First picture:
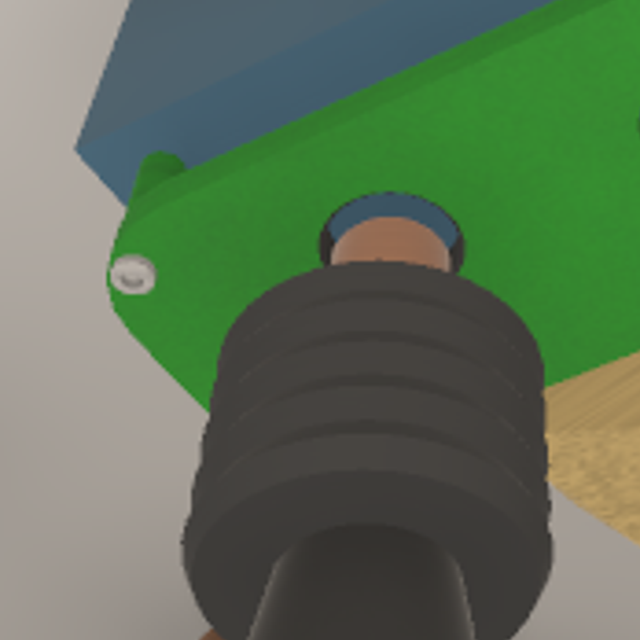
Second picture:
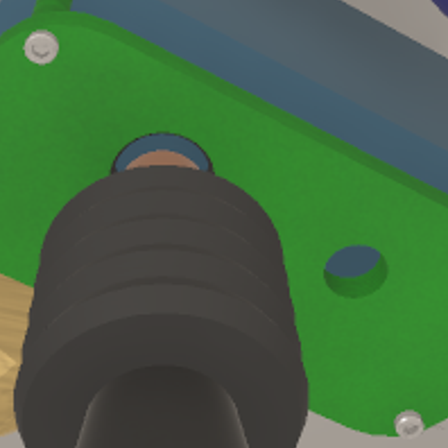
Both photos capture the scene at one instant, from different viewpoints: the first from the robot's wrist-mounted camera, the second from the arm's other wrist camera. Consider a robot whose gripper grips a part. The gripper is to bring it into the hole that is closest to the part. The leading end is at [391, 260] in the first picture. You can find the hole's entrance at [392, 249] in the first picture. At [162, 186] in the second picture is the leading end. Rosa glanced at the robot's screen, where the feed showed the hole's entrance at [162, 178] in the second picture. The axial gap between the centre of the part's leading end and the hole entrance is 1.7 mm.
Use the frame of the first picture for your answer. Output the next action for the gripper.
It's lined up and straight, so slide it straight in.
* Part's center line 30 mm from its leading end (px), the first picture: [373, 502]
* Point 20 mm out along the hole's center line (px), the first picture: [381, 397]
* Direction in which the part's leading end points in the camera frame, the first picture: [-0.05, -0.59, 0.80]
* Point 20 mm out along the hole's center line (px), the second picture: [162, 280]
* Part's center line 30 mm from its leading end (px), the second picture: [162, 359]
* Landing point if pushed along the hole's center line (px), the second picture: [162, 178]
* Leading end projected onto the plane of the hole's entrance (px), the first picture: [392, 249]
